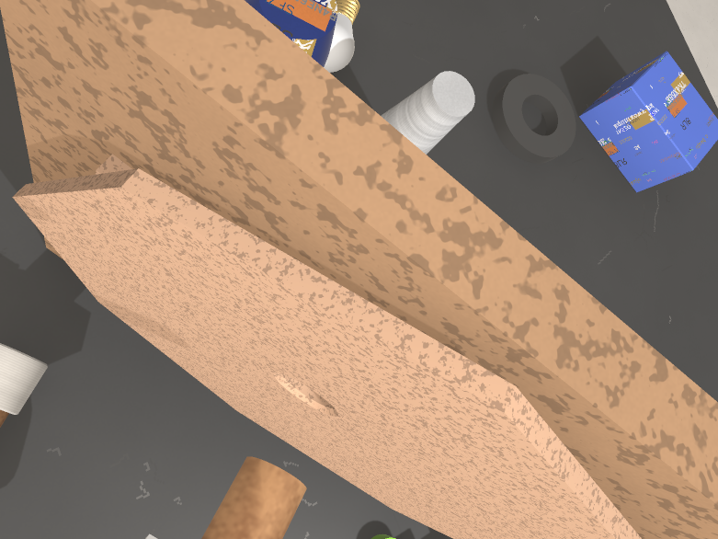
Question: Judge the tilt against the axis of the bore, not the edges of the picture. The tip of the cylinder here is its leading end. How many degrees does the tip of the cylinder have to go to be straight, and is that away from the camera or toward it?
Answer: 6°, toward the camera
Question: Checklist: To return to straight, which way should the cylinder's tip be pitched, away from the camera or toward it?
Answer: The tip should be pitched 6° toward the camera.
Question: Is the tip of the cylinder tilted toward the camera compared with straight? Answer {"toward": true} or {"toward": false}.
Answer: {"toward": false}
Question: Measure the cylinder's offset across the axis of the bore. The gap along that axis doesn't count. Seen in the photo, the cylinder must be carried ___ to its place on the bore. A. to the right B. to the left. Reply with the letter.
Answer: B
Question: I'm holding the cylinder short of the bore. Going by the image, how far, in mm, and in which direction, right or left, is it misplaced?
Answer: 3.6 mm, right
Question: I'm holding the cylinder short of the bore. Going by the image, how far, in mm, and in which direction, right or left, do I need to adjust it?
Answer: 3.6 mm, left
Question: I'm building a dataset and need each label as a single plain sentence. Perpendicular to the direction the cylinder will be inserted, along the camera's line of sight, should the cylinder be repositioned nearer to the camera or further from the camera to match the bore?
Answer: It should be repositioned further from the camera.
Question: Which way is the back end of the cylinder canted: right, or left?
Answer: It's canted right.
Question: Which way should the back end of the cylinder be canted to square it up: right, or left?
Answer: It should be canted left.
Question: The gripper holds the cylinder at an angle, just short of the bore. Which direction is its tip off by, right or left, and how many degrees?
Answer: Left, 5 degrees
